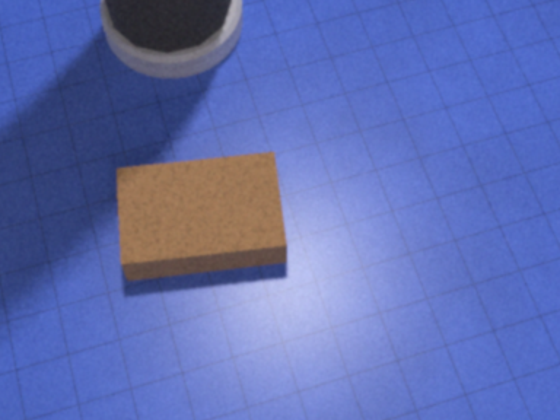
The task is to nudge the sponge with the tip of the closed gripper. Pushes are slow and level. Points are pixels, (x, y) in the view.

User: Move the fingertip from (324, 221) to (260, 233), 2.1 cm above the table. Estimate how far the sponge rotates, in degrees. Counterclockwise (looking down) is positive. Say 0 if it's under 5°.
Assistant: -9
